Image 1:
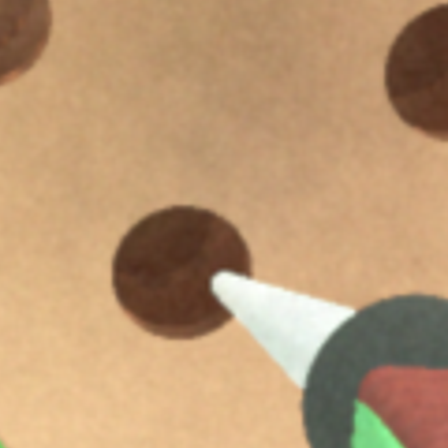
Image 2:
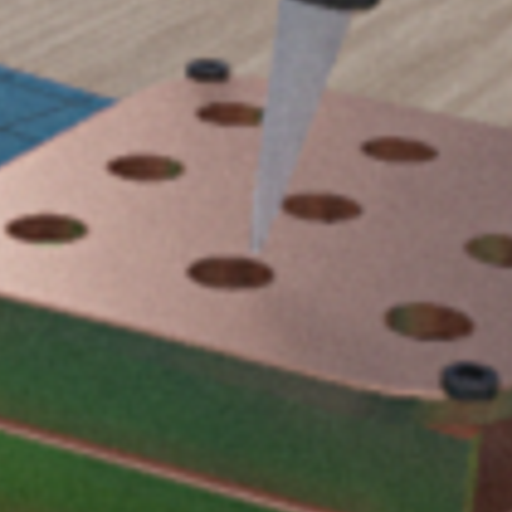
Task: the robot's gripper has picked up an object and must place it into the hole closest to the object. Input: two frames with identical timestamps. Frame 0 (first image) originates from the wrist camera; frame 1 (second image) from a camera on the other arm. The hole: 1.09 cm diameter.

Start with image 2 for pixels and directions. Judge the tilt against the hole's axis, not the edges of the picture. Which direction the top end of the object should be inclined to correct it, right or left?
It should be inclined to the left.
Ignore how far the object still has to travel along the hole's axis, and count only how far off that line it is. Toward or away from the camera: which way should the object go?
Toward the camera
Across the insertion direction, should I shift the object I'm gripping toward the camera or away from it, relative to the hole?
I should shift it toward the camera.
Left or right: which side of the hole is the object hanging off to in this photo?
right
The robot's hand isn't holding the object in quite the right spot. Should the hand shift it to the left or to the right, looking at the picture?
It should shift it to the left.
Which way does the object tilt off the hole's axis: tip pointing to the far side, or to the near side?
Near side
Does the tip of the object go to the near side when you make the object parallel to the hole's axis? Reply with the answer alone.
No
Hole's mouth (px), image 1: (181, 273)
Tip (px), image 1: (223, 284)
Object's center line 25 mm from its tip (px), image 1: (355, 367)
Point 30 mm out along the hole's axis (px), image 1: (243, 372)
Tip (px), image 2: (254, 251)
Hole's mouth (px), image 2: (230, 273)
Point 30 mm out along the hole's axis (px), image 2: (242, 34)
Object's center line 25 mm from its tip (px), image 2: (304, 54)
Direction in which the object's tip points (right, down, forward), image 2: [-0.22, 0.87, 0.45]
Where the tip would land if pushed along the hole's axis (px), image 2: (253, 271)
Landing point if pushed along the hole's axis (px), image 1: (218, 277)
